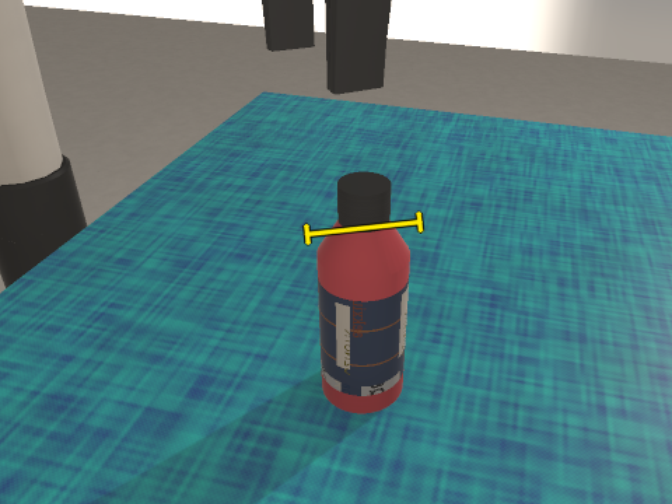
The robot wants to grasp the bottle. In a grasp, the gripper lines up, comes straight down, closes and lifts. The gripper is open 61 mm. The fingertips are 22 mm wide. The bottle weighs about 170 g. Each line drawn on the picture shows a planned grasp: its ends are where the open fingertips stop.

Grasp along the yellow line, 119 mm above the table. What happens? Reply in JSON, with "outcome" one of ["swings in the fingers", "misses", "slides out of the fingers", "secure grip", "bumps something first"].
{"outcome": "secure grip"}
